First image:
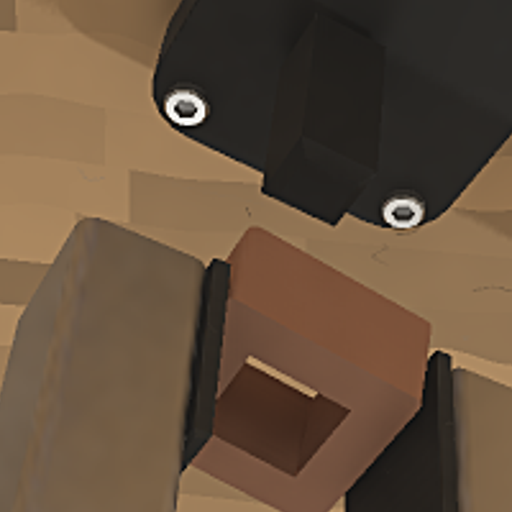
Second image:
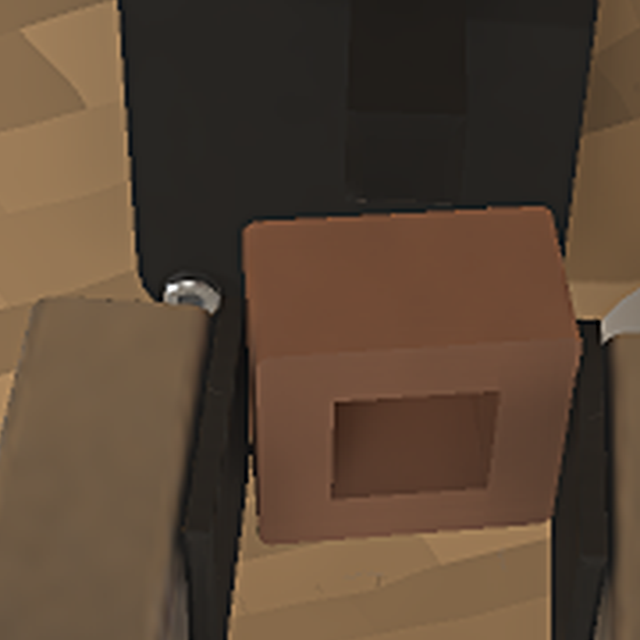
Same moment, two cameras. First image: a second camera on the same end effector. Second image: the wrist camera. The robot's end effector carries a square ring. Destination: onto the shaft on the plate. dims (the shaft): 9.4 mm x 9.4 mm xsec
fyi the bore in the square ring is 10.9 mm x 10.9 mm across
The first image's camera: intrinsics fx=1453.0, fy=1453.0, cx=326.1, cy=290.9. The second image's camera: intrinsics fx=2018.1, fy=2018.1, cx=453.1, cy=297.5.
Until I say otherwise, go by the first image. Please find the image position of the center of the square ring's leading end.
[293, 340]
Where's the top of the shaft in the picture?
[317, 190]
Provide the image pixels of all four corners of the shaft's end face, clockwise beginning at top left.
[305, 157], [358, 183], [329, 222], [276, 197]
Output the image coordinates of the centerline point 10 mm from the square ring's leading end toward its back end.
[276, 405]
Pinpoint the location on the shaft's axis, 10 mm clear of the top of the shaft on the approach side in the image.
[310, 252]
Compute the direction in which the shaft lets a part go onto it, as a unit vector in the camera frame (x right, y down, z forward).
[0.07, -0.69, 0.72]
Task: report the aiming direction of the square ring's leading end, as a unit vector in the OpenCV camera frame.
[0.15, -0.59, 0.79]
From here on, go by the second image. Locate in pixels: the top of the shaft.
[404, 170]
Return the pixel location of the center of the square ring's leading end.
[393, 312]
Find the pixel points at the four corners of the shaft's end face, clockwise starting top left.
[364, 137], [448, 140], [443, 202], [361, 199]
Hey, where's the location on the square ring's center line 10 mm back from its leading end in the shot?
[410, 424]
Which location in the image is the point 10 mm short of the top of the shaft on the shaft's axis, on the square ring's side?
[404, 258]
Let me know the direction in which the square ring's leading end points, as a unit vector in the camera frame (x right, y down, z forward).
[-0.14, -0.75, 0.64]
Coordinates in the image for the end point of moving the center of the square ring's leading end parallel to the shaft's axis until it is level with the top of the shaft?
[395, 134]
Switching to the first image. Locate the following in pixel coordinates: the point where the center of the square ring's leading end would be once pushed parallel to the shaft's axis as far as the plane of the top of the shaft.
[308, 215]
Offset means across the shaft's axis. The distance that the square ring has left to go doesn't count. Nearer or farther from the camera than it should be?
farther
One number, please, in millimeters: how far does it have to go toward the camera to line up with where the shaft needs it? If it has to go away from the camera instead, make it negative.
+4 mm
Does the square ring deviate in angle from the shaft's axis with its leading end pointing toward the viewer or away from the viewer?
away
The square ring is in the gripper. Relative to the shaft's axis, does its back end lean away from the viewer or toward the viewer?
toward
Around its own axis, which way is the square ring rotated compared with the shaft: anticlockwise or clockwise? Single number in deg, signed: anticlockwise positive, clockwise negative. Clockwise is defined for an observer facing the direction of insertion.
0
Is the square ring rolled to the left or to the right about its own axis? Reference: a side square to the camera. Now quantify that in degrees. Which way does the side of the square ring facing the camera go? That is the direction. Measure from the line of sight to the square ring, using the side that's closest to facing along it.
right, 18°
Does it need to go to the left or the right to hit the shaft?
right
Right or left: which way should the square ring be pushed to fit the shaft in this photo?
It should be pushed to the right.
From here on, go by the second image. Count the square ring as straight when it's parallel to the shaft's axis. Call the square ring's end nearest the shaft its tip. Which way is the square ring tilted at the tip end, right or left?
Left
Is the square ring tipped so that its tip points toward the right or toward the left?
Its tip points toward the left.
